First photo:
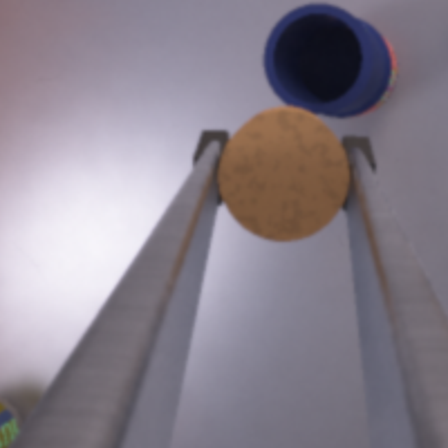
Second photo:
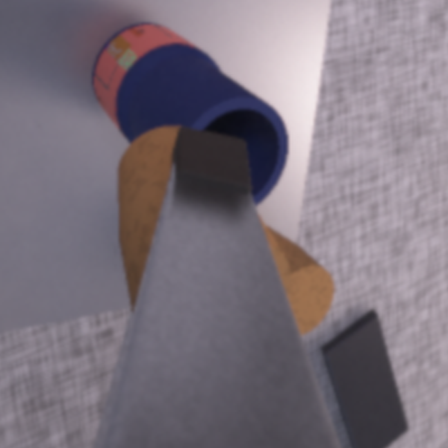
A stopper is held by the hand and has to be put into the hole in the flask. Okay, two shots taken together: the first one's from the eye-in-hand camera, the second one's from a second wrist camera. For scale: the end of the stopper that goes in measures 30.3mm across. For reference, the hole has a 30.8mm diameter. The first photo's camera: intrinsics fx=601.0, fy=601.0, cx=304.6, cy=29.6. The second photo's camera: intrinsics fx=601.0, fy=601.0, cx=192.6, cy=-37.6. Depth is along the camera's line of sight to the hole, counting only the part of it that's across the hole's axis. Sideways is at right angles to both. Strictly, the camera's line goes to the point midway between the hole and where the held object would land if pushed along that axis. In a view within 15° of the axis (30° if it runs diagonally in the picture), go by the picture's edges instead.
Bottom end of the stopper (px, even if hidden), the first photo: [285, 149]
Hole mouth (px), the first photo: [317, 58]
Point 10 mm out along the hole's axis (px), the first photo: [310, 56]
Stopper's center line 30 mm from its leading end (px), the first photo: [284, 167]
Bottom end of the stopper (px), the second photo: [163, 164]
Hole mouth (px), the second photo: [235, 158]
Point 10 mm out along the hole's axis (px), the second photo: [252, 174]
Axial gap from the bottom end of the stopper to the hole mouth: 13.7 mm
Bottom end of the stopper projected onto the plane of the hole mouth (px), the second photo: [144, 142]
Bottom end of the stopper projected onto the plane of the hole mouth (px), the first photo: [295, 145]
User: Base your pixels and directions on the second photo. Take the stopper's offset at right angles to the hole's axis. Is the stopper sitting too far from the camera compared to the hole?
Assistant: No
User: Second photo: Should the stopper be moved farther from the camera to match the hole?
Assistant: Yes
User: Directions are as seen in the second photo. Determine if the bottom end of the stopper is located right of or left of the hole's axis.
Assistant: Left
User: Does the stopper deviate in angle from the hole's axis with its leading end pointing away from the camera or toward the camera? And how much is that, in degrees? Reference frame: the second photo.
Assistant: Toward, 6 deg
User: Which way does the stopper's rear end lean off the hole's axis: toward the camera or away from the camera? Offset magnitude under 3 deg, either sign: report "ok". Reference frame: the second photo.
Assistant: Away
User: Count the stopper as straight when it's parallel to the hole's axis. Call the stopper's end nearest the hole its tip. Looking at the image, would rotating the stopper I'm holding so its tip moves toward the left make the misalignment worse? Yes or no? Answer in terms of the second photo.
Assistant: No
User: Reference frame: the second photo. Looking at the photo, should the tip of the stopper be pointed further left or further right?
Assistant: It should be pointed further left.
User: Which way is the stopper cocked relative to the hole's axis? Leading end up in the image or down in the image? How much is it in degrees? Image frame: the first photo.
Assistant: Up, 5 deg
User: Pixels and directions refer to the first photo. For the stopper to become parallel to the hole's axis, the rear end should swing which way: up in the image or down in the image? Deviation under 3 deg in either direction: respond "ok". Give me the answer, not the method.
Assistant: Up
